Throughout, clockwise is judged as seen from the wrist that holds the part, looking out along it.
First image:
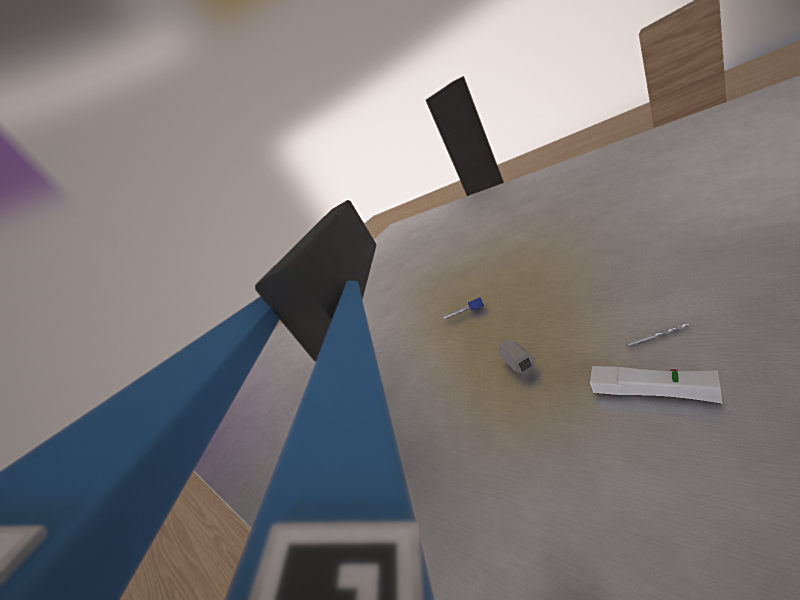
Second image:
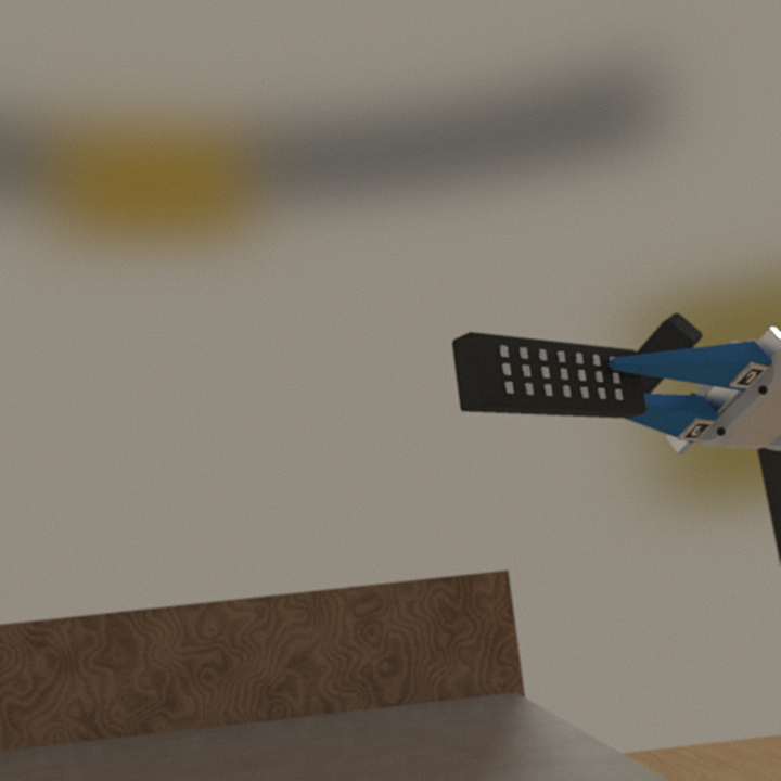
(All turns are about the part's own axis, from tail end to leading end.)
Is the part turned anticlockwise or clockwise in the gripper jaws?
anticlockwise
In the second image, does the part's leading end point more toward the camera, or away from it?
toward
